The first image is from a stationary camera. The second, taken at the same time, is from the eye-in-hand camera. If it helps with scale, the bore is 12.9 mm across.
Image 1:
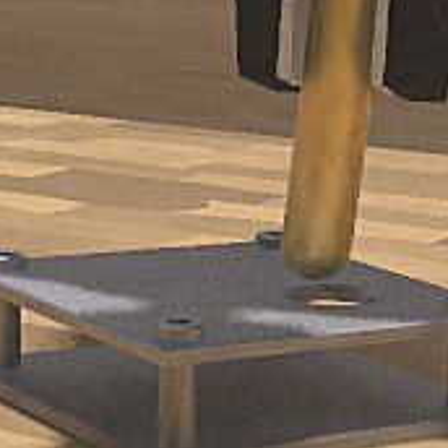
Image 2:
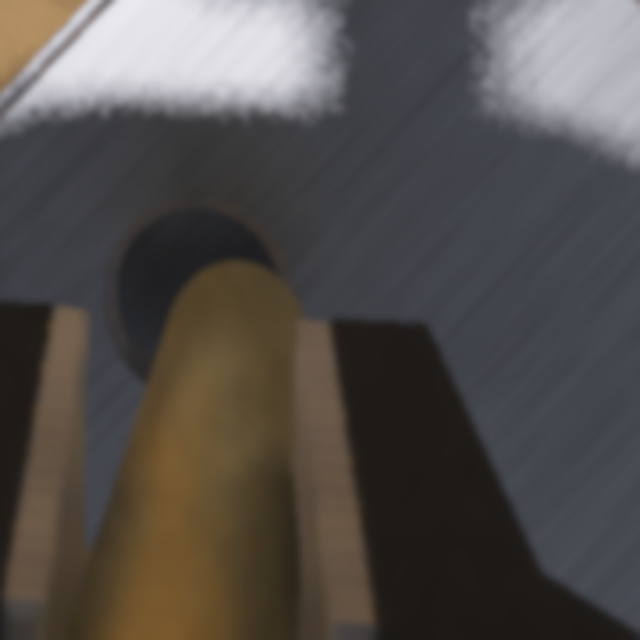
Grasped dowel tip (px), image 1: (312, 278)
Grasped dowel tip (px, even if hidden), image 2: (243, 316)
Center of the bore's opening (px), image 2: (198, 300)
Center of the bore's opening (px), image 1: (333, 294)
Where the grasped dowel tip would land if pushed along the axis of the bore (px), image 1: (311, 292)

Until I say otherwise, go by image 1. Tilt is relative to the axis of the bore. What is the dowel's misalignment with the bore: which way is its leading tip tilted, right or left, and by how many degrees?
Left, 5 degrees

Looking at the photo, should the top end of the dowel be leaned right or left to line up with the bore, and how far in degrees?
Left, 5°

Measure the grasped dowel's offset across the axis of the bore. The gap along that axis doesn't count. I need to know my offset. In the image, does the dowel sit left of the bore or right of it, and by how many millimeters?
Left of it, 3 mm

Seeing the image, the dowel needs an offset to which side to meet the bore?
The right
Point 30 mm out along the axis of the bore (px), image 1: (342, 85)

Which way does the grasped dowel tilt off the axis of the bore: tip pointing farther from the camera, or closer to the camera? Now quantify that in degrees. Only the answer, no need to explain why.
4° farther

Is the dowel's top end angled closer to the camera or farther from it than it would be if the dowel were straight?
It's angled closer to the camera.
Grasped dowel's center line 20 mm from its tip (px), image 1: (330, 142)

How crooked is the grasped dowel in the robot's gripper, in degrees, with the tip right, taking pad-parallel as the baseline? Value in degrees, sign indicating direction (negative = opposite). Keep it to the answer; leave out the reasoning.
-6
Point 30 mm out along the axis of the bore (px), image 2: (198, 527)
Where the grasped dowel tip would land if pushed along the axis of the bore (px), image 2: (242, 304)

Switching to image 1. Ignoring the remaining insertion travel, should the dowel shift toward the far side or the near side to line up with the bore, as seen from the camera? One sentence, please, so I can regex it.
It should shift toward the near side.

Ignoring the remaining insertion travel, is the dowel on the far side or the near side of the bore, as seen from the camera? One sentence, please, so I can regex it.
It is on the far side.

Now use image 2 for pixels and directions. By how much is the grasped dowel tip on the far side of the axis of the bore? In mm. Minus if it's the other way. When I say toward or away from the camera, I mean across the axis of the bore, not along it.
0
